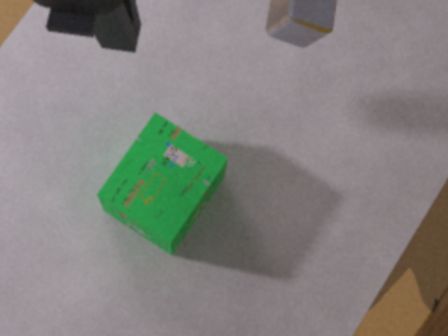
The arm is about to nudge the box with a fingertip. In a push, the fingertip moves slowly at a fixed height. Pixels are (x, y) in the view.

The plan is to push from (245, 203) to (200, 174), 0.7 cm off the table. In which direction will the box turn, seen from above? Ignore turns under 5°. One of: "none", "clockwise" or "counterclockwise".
counterclockwise
